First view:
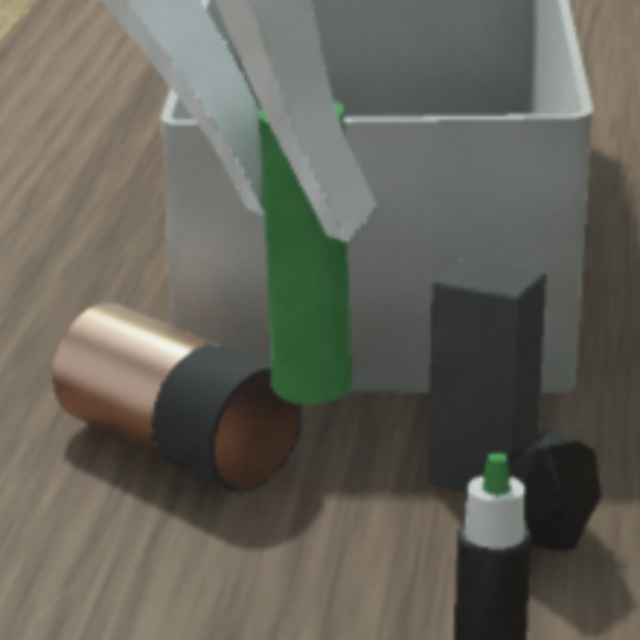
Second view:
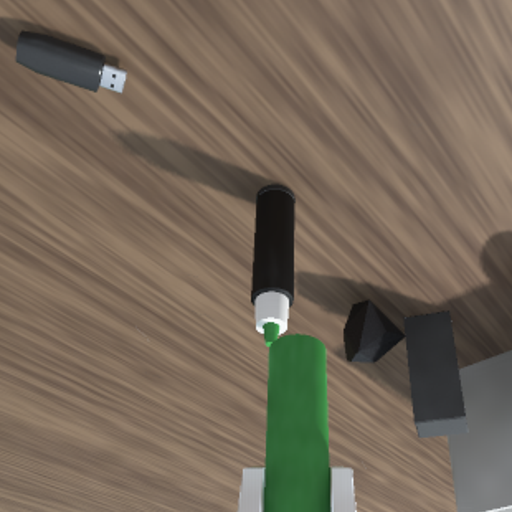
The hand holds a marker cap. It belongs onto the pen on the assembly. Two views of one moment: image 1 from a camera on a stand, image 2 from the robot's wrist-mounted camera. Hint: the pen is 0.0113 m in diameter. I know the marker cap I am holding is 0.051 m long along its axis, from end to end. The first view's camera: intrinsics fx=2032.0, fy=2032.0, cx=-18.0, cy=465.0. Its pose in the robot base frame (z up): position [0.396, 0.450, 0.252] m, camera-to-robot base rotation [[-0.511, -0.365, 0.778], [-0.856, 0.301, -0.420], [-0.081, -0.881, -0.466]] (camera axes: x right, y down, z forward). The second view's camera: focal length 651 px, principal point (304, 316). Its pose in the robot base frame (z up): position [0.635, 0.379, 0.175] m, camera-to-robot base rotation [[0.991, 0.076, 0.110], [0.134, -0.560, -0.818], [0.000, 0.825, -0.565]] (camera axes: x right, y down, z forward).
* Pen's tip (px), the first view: (497, 457)
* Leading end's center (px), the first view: (312, 386)
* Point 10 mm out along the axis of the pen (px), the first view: (499, 410)
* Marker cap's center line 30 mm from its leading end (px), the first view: (305, 229)
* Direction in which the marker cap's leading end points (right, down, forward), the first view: [0.11, 0.87, 0.48]
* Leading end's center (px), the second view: (297, 349)
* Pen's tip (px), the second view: (270, 344)
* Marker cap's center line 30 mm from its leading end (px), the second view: (297, 465)
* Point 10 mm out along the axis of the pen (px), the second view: (269, 371)
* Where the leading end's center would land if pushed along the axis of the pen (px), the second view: (298, 263)
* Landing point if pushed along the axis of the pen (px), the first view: (313, 519)
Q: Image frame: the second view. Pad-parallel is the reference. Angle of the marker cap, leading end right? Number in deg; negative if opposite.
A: 0
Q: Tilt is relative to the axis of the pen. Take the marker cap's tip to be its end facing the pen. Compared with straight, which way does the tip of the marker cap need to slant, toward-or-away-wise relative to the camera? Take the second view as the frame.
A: Toward the camera
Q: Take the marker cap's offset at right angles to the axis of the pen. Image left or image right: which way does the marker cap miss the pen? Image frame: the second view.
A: Image right
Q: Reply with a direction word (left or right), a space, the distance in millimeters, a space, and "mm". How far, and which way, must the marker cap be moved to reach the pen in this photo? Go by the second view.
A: left 7.4 mm
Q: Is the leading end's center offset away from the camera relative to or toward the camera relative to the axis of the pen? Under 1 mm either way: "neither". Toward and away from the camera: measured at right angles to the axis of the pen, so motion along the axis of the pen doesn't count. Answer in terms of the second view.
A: Toward
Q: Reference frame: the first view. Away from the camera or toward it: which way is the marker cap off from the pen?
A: toward
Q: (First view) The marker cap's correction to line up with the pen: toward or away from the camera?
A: Away
